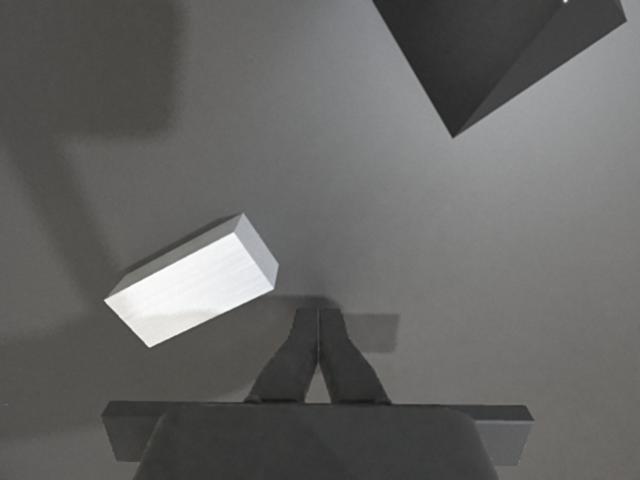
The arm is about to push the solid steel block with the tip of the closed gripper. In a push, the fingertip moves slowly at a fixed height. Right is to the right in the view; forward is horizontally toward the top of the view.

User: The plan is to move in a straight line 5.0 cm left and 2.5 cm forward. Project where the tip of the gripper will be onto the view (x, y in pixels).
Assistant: (182, 267)

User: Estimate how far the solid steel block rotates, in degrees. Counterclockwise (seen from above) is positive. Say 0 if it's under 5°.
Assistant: 44

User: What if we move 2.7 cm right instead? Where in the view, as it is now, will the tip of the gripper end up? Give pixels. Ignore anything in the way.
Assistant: (387, 323)

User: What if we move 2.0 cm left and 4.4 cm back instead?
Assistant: (274, 401)

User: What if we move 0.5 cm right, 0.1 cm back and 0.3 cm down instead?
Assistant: (332, 320)
